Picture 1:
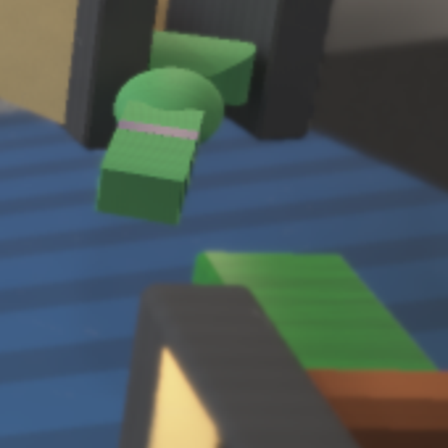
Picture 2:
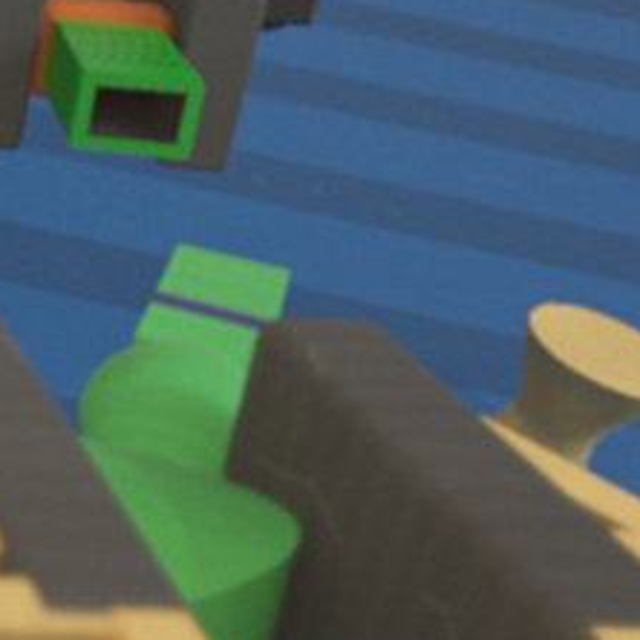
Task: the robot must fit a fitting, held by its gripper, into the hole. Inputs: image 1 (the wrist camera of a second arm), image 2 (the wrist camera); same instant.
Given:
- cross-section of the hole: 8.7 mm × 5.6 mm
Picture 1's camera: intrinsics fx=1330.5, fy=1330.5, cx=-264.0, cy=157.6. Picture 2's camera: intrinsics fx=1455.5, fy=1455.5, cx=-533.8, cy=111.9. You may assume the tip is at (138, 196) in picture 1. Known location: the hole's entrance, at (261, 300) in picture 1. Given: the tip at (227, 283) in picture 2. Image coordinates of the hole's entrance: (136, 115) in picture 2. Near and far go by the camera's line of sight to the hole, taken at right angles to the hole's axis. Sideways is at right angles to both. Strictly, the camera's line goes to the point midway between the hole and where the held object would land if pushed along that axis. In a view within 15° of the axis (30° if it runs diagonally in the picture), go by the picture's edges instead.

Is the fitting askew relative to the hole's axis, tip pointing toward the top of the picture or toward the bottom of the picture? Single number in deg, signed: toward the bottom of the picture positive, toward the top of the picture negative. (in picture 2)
2

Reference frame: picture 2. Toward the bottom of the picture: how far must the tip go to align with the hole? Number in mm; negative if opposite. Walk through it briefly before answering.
Tip at (227, 283), hole at (136, 115)
Gap along the axis ≈ 28.8 mm
Pushed straight in, it lands at (147, 156)
Its miss has a component of 40.3 px toward the bottom of the picture
Scale that way ≈ 9.43 px/mm
Offset = 40.3 / 9.43 = 4.3 mm
Answer: -4.3

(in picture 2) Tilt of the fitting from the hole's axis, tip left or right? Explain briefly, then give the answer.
Tip at (227, 283)
30 mm back along its center line: (166, 445)
If it were straight, that would be at (358, 495)
The difference has a component of 185.7 px left
At about 16.78 px/mm, that's 185.7 / 16.78 = 11.1 mm
Its tail end leans asin(11.1 / 30) = 22° that way, so its tip points right
Answer: Right

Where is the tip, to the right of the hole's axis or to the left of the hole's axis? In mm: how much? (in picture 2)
1.7 mm right
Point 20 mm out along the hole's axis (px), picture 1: (188, 195)
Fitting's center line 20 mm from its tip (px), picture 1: (162, 127)
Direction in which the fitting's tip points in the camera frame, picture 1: [-0.39, 0.37, -0.84]
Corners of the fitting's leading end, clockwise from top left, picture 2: (182, 244), (287, 270), (273, 323), (170, 297)
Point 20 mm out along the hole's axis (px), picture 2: (187, 193)
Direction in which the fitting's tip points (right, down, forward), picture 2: [0.55, -0.26, 0.79]
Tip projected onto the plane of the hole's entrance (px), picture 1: (230, 345)

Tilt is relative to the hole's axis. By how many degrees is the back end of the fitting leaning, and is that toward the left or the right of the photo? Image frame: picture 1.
18°, toward the right.
